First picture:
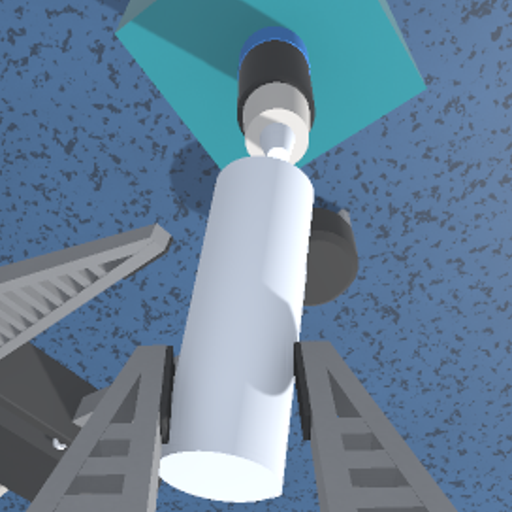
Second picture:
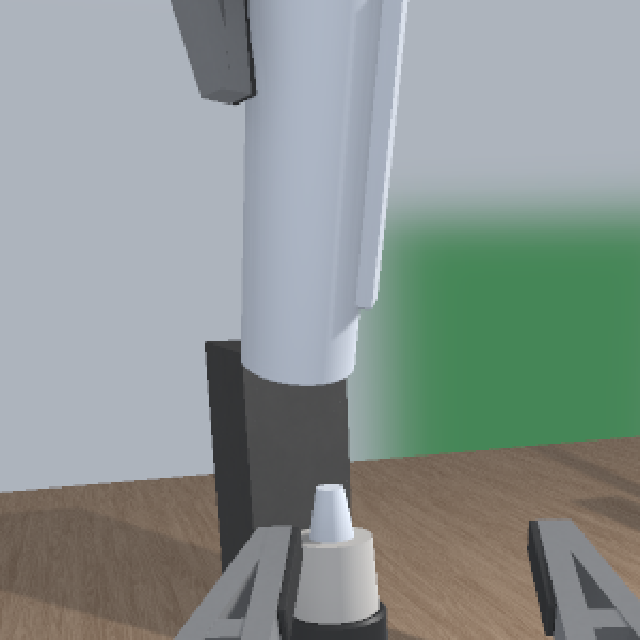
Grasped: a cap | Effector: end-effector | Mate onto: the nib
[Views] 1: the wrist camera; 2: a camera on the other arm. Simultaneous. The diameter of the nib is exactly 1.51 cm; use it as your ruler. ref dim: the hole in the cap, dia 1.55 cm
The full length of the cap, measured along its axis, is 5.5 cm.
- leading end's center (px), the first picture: [264, 191]
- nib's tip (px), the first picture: [277, 157]
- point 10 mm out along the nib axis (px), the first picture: [278, 180]
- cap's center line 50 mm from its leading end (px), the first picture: [223, 444]
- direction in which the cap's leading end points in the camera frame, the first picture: [0.14, -0.84, 0.53]
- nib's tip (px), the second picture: [329, 487]
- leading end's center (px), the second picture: [298, 363]
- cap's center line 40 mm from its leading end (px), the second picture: [313, 83]
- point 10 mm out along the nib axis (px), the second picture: [327, 426]
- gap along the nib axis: 20.2 mm
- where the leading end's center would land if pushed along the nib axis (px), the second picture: [304, 487]
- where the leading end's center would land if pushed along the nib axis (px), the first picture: [263, 143]
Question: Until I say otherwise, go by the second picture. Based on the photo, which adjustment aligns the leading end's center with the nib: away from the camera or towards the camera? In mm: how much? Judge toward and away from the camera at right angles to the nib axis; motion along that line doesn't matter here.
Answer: towards, 0.5 mm
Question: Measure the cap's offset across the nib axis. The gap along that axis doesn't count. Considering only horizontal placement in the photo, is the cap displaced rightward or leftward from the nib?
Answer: It's displaced leftward.
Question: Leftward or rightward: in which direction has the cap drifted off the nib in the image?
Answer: Leftward
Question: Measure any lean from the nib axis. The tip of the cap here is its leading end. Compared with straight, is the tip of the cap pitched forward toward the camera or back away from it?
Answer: The tip is pitched back away from the camera.
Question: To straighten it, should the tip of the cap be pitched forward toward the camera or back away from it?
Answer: The tip should be pitched forward toward the camera.
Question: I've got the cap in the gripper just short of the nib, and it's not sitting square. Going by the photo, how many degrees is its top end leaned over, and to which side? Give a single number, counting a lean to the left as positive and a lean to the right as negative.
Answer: -6°
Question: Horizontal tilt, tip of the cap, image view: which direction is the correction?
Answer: Right
